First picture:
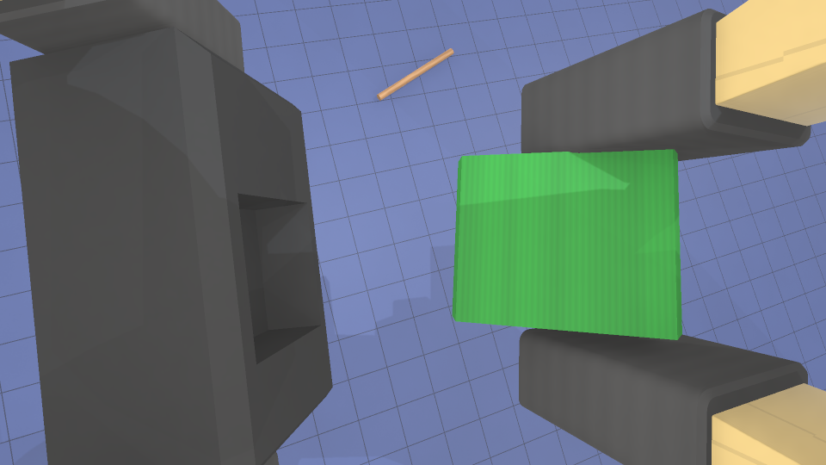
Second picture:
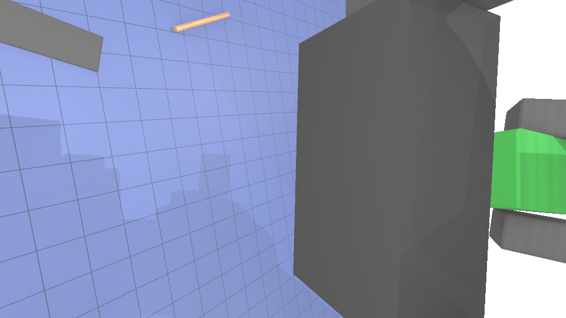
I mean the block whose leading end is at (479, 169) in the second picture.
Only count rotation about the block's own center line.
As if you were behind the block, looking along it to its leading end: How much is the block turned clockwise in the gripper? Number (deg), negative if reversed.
8
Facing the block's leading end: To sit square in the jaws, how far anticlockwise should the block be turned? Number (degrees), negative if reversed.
-8
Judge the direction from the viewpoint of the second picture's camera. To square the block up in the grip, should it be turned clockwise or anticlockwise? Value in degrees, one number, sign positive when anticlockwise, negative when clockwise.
-8
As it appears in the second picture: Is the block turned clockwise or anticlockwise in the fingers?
Anticlockwise
